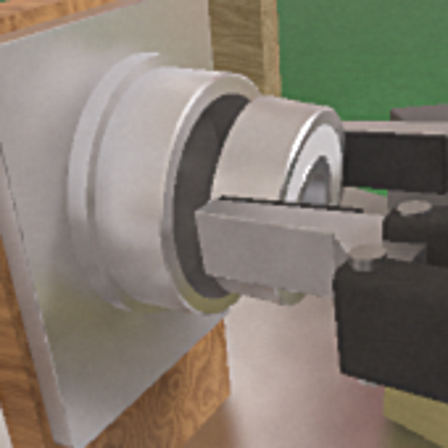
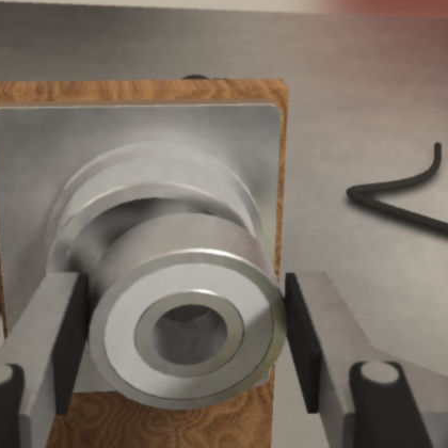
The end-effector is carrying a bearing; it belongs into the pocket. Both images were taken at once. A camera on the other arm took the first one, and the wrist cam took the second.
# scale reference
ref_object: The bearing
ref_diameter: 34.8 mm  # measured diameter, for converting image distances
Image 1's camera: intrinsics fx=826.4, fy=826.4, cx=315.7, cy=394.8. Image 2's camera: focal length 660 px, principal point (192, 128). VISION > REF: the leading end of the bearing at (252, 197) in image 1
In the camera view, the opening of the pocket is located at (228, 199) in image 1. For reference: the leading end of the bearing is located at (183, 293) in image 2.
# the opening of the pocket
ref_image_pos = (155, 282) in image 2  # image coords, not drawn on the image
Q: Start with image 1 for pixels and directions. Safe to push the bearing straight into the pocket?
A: Not yet. Tilt the bearing's back end 3.7 degrees toward the top of the picture and 5.0 degrees toward the viewer, pivoting on its leading end. Move the bearing 1 mm toward the bottom of the picture and 5 mm toward the viewer. Then push it straight in.
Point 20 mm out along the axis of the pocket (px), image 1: (333, 216)
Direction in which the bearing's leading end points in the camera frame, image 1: [-0.93, -0.27, 0.25]
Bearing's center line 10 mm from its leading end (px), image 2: (188, 329)
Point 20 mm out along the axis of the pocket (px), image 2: (155, 349)
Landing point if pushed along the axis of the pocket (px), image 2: (182, 287)
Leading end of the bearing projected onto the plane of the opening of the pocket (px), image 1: (242, 195)

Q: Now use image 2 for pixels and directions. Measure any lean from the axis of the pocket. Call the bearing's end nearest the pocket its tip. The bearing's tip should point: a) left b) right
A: b
